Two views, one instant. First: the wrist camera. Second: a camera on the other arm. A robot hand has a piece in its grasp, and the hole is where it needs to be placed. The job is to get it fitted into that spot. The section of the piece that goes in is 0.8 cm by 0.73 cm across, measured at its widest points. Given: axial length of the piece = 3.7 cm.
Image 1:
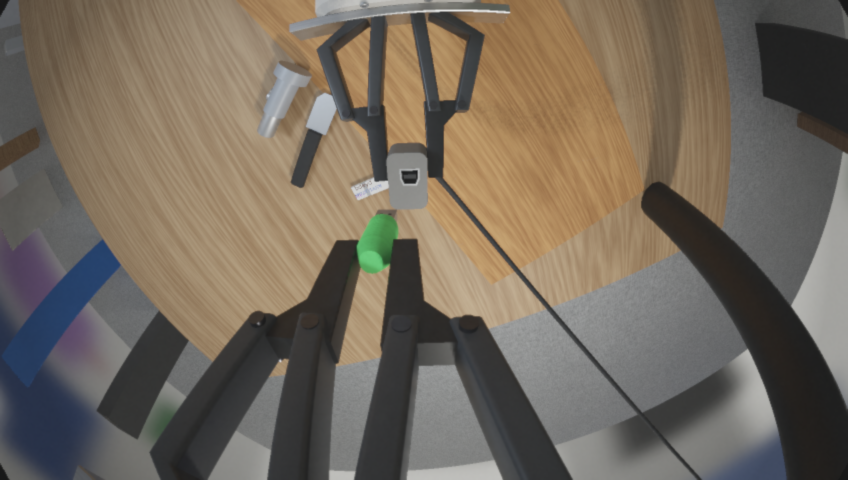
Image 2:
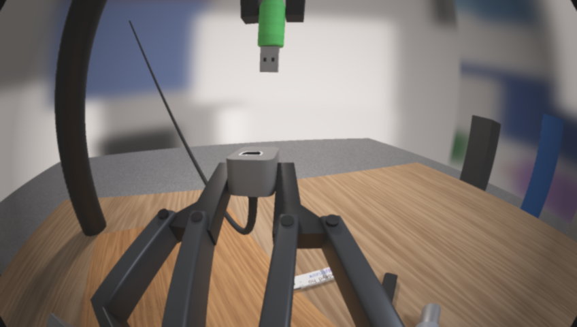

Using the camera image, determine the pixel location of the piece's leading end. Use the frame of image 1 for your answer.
(388, 217)
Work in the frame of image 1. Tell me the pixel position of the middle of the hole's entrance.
(409, 177)
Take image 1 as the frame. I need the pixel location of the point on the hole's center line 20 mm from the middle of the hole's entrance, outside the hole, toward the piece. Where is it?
(408, 195)
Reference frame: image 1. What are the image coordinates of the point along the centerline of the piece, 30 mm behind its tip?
(374, 251)
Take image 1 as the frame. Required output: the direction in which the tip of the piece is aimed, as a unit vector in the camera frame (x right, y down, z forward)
[0.04, -0.44, 0.90]
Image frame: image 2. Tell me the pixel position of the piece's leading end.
(269, 72)
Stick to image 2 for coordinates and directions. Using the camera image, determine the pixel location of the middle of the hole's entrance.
(251, 153)
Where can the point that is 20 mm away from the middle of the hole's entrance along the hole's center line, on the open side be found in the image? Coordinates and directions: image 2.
(251, 110)
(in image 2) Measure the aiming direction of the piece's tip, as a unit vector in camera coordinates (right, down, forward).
[-0.05, 0.91, 0.42]
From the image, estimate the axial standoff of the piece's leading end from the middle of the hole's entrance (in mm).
37.5 mm
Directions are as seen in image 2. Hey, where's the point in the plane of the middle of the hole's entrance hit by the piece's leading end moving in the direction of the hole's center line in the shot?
(268, 153)
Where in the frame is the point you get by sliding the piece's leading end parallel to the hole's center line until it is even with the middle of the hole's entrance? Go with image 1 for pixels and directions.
(394, 178)
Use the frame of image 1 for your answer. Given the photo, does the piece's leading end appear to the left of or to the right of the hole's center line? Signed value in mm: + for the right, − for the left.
-7.8
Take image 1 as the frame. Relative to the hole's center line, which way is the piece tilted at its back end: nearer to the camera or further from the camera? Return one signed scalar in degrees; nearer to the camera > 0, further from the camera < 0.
10.6
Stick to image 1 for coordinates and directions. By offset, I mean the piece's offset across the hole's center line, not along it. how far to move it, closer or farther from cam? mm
closer, 1.9 mm
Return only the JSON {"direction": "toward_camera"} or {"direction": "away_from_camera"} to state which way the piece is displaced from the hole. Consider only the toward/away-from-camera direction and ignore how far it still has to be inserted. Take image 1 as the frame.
{"direction": "away_from_camera"}
